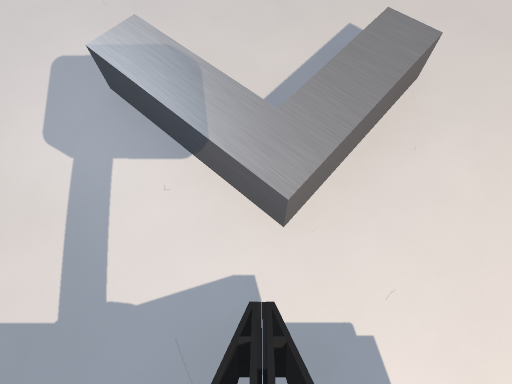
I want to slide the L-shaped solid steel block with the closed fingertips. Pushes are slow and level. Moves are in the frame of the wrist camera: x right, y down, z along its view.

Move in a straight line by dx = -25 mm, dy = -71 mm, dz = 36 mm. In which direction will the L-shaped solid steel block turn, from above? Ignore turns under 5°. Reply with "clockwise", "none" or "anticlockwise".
clockwise

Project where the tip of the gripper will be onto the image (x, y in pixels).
[206, 128]

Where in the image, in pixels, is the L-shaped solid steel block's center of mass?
[267, 103]
